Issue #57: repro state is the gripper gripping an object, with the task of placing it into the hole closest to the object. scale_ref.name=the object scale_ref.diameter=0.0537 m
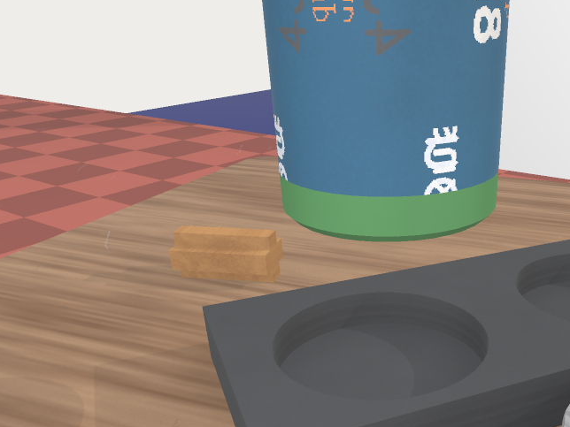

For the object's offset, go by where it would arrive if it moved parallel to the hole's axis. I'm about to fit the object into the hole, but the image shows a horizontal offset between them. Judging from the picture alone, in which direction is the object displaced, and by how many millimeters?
Right, 3.2 mm.
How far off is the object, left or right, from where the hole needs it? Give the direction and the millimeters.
3.2 mm right
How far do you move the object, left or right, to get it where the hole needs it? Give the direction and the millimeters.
3.2 mm left
